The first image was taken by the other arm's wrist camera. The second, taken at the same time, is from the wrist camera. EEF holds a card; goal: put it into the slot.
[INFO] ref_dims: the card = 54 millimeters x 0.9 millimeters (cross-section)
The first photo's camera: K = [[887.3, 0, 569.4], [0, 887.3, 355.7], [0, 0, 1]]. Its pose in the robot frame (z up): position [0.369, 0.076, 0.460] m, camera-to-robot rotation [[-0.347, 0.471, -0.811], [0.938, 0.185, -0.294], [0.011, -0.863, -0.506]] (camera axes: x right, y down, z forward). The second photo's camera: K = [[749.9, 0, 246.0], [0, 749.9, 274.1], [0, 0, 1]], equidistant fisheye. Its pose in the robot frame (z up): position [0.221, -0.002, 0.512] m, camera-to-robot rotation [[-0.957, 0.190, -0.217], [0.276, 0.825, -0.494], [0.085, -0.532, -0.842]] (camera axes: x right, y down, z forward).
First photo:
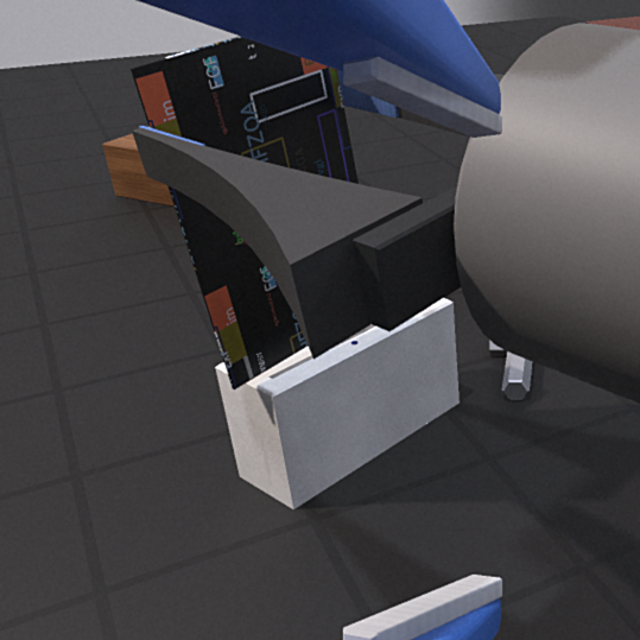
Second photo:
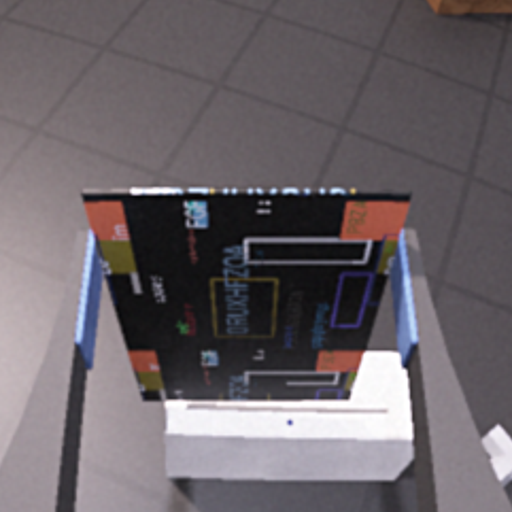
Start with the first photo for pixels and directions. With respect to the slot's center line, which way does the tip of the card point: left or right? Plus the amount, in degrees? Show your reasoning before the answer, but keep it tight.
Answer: Tip at (311, 343)
50 mm back along its center line: (271, 181)
If it were straight, that would be at (285, 176)
The difference has a component of 14.4 px left
At about 4.03 px/mm, that's 14.4 / 4.03 = 3.6 mm
Its back end leans asin(3.6 / 50) = 4° that way, so its tip points right
Answer: 4° right
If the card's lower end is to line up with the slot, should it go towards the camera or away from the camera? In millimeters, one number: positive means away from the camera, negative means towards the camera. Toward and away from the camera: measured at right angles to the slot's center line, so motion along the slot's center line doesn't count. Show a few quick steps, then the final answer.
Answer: The first photo: tip at (311, 343), slot at (346, 339)
The second photo: tip at (246, 401), slot at (289, 409)
Let g be the gap along the axis, d the offset away from the first photo's camera, and s the offset to the right in the first photo
s ≈ -9.8 mm
In the first photo it looks 0.1 mm out along the axis: 0.88 g + 0.48 d + 0.01 s = 0.1
In the second photo it looks -1.7 mm out along the axis: 0.4 g + 0.88 d - 0.26 s = -1.7
Solving: g = 3.8 mm, d = -6.6 mm
Answer: 6.6
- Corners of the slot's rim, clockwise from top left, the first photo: (269, 376), (408, 306), (413, 307), (273, 378)
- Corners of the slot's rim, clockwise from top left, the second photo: (187, 403), (388, 408), (388, 414), (187, 409)
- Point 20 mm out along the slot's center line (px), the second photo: (300, 378)
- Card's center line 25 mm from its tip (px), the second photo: (246, 358)
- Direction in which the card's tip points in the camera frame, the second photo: [0.00, 0.54, 0.84]
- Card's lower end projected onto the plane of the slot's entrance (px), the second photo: (245, 406)
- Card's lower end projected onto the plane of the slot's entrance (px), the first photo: (313, 354)
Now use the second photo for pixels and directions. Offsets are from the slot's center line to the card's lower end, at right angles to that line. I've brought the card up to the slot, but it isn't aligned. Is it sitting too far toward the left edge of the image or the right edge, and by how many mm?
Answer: The left edge, 11.5 mm
